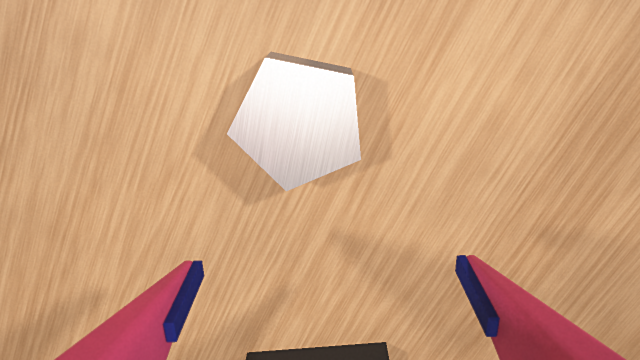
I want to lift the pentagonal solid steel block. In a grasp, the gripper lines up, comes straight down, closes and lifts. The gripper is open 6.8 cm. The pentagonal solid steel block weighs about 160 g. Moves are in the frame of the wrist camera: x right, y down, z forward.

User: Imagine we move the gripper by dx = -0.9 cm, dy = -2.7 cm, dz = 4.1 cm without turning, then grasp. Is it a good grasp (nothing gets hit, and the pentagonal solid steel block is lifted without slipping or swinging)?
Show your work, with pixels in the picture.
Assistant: Open fingertips: (207, 172) and (395, 168)
Their height above the table: 0.4 cm
Way in: clear.
The fingers overlap it by 1.2 cm from their tips.
They meet a corner or a slope.
That's too steep for friction to hold.
Answer: No.
